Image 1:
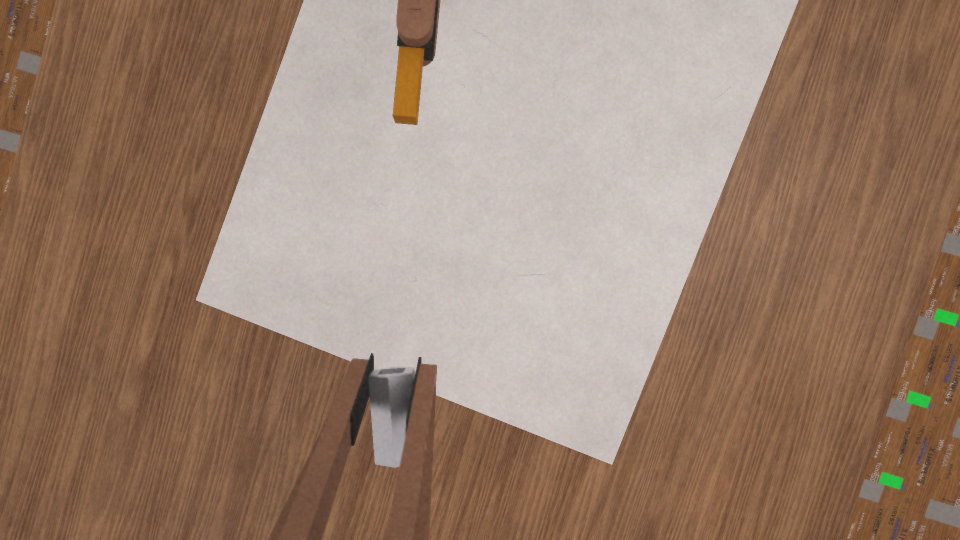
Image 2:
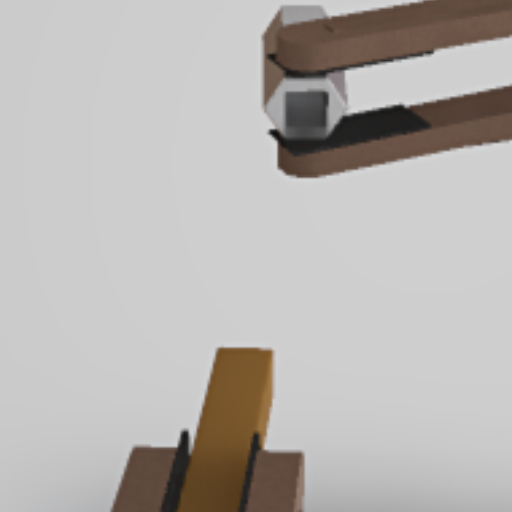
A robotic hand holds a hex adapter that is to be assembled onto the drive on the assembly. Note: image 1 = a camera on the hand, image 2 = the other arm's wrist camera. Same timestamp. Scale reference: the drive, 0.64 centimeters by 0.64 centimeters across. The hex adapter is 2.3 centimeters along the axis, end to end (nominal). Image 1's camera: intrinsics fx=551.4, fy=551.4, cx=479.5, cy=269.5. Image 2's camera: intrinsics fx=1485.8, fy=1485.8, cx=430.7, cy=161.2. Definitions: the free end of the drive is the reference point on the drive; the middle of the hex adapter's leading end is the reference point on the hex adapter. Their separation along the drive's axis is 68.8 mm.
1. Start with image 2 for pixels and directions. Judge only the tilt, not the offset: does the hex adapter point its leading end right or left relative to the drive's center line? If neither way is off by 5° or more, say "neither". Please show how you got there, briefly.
Leading end at x=306, y=109
10 mm back along its center line: x=304, y=76
If it were straight, that would be at x=311, y=85
The difference has a component of 8.8 px left
At about 6.29 px/mm, that's 8.8 / 6.29 = 1.4 mm
Its rear end leans asin(1.4 / 10) = 8° that way, so its leading end points right
Final answer: right
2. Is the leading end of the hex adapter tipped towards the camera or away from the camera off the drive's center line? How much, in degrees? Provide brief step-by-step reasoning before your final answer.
Leading end at x=306, y=109
10 mm back along its center line: x=304, y=76
If it were straight, that would be at x=311, y=85
The difference has a component of 7.2 px towards the camera
At about 5.78 px/mm, that's 7.2 / 5.78 = 1.2 mm
Its rear end leans asin(1.2 / 10) = 7° that way, so its leading end points away from the camera
Final answer: away, 7°
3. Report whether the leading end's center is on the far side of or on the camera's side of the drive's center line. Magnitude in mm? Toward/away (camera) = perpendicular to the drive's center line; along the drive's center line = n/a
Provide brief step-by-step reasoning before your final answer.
Image 2: leading end at x=306, y=109, drive at x=245, y=371
Image 1: leading end at x=391, y=371, drive at x=405, y=120
Let g be the gap along the axis, d the offset away from image 2's camera, and s the offset to the right in image 2
s ≈ 0.7 mm
In image 2 it looks 40.8 mm out along the axis: 0.56 g - 0.83 d = 40.8
In image 1 it looks 64.4 mm out along the axis: 0.94 g + 0.11 d - 0.31 s = 64.4
Solving: g = 69.0 mm, d = -2.6 mm
Final answer: camera's side, 2.6 mm
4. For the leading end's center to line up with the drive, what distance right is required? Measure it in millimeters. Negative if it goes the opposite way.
-0.7
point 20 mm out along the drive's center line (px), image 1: x=398, y=190
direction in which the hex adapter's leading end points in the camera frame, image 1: [-0.07, -1.00, -0.03]
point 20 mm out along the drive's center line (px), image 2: x=264, y=283
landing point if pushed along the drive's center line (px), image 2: x=255, y=351
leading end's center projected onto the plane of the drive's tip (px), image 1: x=414, y=119
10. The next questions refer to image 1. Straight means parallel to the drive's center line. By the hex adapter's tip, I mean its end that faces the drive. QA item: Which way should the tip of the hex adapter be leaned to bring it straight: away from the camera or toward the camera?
The tip should be leaned 5° away from the camera.
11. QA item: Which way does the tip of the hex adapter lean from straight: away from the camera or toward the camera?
The tip leans 5° toward the camera.
